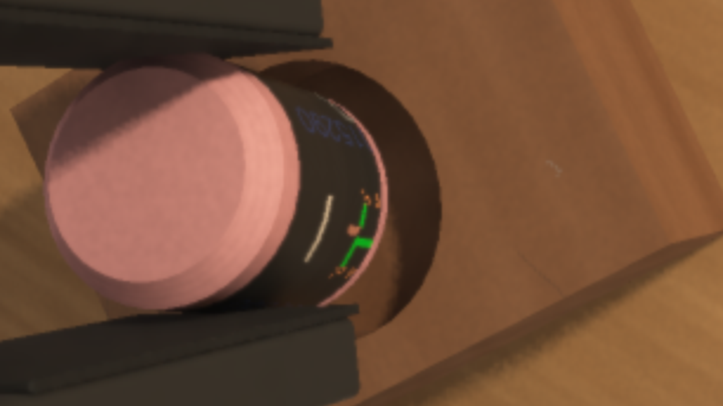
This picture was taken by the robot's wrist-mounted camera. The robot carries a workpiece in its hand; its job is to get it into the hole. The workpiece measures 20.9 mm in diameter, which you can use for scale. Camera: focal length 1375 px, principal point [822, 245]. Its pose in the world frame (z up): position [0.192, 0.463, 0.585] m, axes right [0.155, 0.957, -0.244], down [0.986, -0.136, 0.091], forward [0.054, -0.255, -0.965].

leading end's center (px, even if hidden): [292, 205]
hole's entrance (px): [312, 203]
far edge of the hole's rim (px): [191, 216]
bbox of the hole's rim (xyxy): [190, 60, 440, 344]
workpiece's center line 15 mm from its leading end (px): [193, 184]
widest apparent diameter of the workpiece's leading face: 182 px
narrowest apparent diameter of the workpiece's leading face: 165 px
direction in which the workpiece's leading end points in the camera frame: [0.16, 0.09, 0.98]
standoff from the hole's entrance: 1.8 mm
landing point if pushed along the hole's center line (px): [304, 204]

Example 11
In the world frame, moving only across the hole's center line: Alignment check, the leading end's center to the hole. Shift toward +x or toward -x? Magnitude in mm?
0.0 mm

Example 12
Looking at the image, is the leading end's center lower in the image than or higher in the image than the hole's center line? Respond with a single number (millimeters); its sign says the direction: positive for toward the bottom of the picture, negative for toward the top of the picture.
0.0

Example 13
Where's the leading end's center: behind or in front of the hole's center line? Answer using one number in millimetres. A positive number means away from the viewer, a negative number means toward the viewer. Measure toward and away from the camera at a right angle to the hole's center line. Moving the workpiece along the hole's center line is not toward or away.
+0.9

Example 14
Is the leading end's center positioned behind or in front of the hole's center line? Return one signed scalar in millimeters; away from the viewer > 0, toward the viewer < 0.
+0.9

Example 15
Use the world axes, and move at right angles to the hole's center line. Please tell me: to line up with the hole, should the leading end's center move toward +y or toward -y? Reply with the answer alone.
+y

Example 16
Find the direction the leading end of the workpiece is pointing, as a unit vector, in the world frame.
[0.17, -0.11, -0.98]

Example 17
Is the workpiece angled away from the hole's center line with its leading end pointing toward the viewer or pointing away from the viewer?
away

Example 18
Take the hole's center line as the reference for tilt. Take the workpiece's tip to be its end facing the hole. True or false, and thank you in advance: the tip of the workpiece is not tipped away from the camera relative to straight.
False

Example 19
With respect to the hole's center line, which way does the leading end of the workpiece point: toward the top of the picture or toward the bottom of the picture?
down

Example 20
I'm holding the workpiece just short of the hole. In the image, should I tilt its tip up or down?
Up

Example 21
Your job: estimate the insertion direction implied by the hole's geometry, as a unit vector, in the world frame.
[0.00, 0.00, -1.00]

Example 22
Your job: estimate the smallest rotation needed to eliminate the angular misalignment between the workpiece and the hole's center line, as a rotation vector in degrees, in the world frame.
[6, 10, 0]
